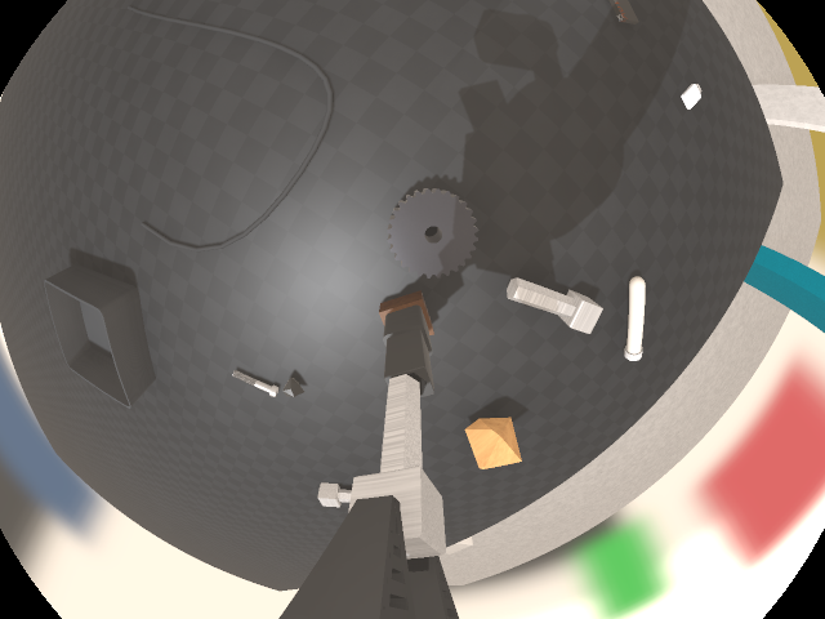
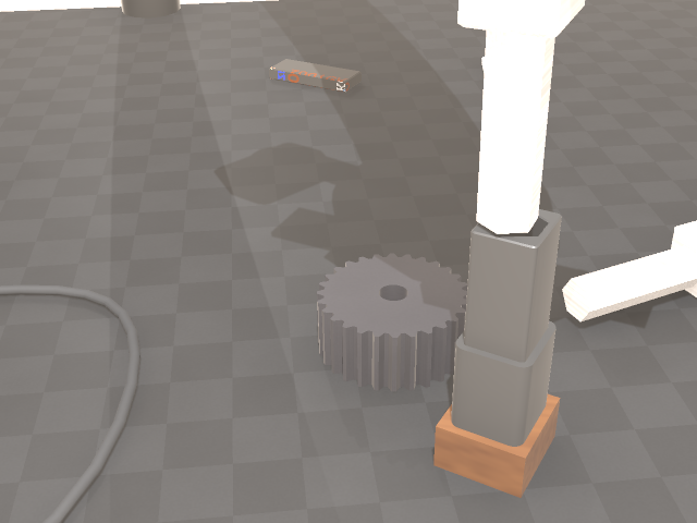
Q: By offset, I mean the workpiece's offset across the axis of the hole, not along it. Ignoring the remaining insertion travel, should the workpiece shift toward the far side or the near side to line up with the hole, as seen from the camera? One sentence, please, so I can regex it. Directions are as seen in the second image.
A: It should shift toward the far side.

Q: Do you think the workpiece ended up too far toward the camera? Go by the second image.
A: Yes

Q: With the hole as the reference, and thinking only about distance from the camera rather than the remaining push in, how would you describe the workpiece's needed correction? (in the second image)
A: Further from the camera

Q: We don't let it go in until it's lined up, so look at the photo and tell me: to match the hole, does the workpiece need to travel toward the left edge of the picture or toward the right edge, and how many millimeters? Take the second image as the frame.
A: Toward the right edge, 2.4 mm

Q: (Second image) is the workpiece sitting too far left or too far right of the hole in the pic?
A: too far left

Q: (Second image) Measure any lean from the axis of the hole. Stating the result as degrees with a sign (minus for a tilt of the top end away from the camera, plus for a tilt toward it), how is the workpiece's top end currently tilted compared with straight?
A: +2°

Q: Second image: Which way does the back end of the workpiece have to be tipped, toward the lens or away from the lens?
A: Away from the lens
